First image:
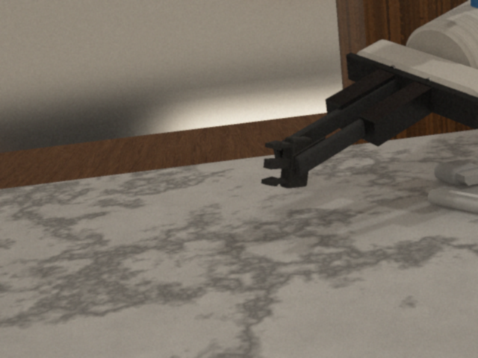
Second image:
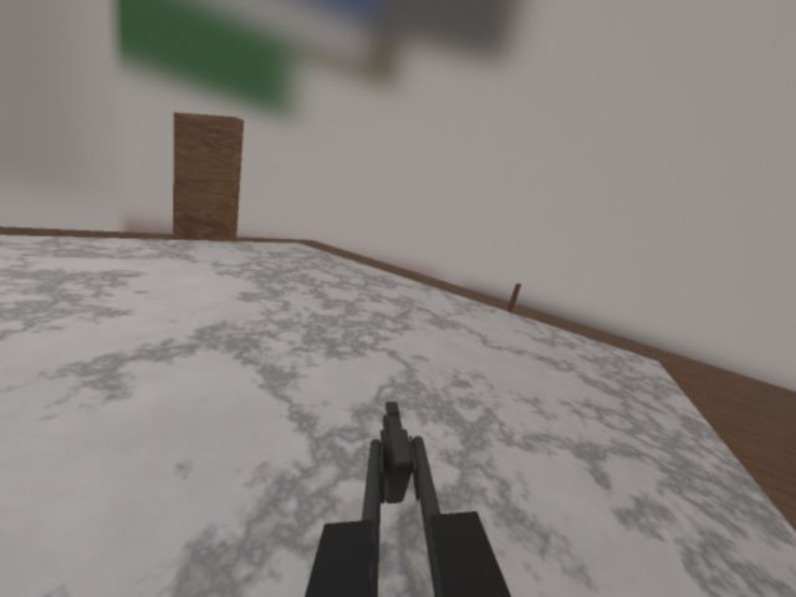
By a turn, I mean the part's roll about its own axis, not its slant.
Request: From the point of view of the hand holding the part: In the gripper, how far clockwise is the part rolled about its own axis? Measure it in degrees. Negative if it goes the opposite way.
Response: 11
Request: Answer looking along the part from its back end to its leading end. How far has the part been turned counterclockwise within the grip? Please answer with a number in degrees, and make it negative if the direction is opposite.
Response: -11
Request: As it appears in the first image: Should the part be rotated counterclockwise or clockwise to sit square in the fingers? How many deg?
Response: 11 deg clockwise
